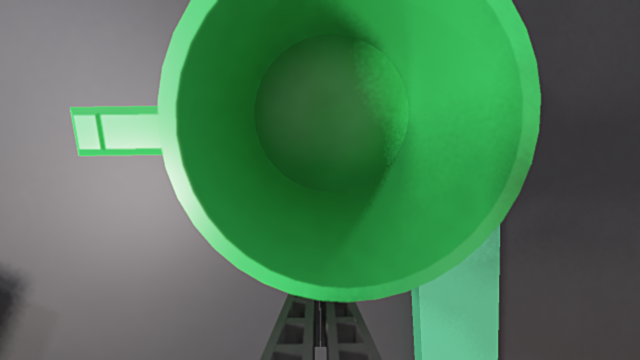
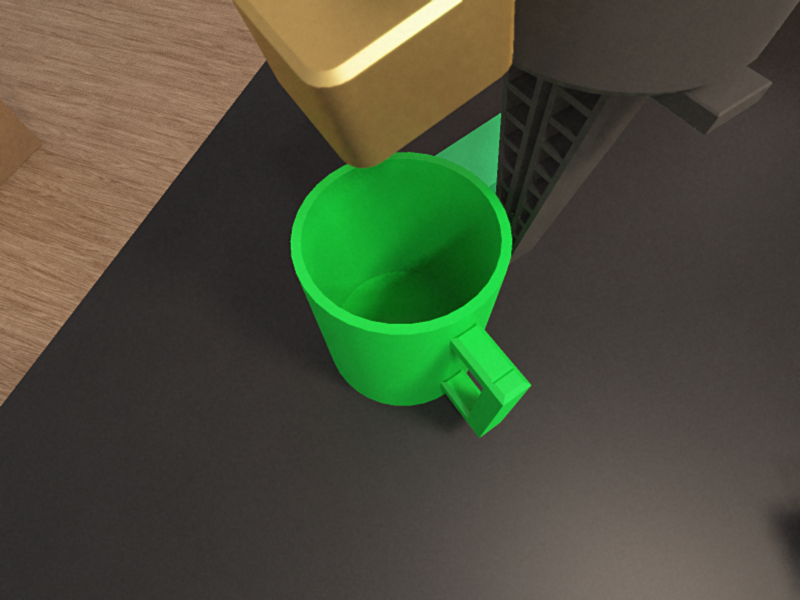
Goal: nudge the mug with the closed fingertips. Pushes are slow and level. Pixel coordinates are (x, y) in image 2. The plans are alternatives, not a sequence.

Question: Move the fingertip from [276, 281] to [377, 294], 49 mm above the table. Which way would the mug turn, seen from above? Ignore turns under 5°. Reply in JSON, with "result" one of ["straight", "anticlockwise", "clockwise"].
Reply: {"result": "straight"}

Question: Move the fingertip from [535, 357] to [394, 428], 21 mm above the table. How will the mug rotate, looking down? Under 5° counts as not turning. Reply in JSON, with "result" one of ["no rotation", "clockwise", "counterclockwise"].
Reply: {"result": "clockwise"}
